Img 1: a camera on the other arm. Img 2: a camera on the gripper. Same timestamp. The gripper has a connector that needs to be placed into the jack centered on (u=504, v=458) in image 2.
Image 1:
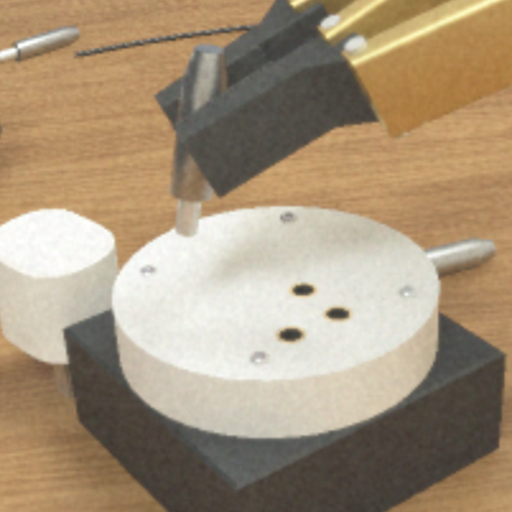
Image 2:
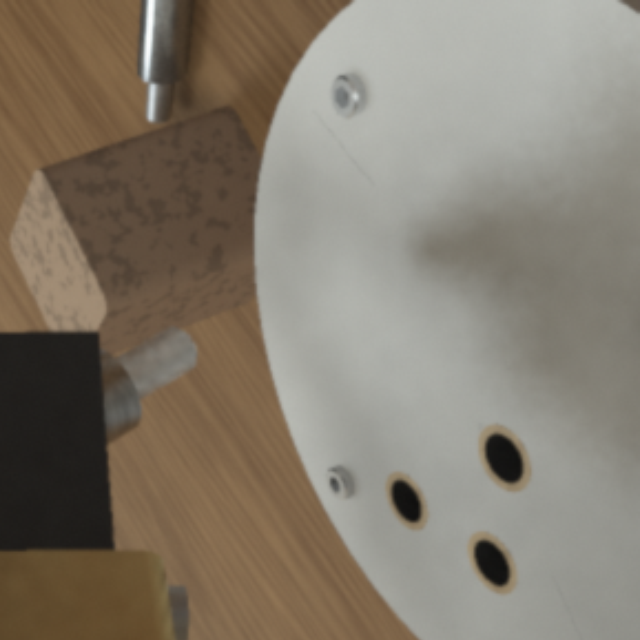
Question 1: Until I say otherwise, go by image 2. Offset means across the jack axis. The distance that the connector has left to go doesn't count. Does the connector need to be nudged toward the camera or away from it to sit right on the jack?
Toward it

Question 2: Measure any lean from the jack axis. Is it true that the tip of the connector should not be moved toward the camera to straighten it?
No

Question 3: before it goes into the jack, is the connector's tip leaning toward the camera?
no

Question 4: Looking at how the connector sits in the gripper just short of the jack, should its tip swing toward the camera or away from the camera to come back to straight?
Its tip should swing 6° toward the camera.

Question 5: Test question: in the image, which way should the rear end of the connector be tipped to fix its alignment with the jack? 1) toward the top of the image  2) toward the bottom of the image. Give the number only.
1

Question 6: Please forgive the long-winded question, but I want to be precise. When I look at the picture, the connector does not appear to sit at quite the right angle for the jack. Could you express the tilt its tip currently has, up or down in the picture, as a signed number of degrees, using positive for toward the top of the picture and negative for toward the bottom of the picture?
+9°

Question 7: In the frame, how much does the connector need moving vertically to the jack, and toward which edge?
25 mm, toward the bottom edge

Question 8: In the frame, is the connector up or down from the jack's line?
It's up from the line in the frame.

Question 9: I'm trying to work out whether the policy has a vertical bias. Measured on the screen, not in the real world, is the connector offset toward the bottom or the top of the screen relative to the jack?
Top
